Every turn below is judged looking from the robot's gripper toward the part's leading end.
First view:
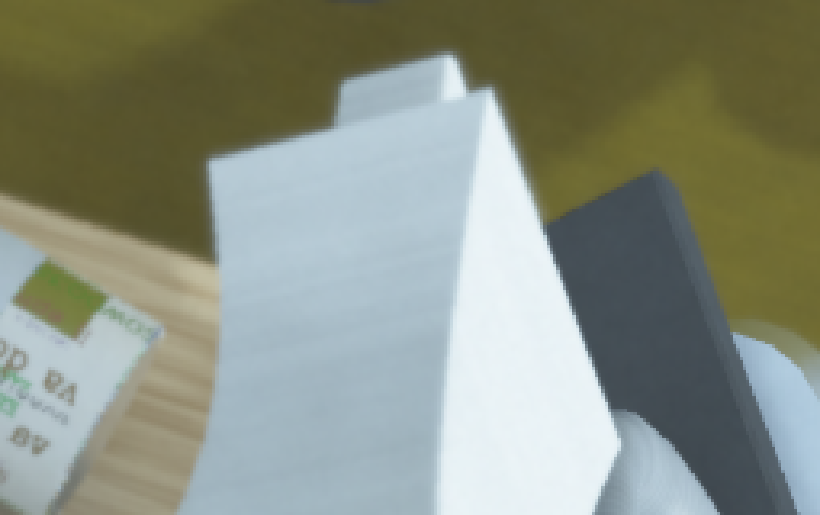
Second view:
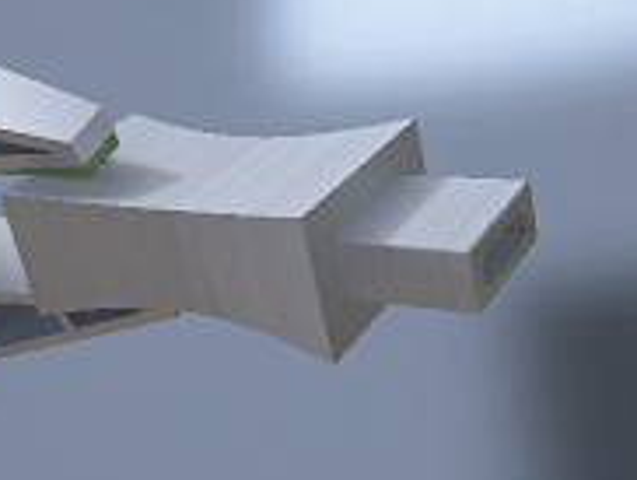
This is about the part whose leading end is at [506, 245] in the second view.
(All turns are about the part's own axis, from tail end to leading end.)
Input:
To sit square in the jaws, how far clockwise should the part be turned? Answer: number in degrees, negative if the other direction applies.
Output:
17

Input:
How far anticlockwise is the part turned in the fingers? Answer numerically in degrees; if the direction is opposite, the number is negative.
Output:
17

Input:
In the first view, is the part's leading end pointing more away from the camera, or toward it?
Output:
Away
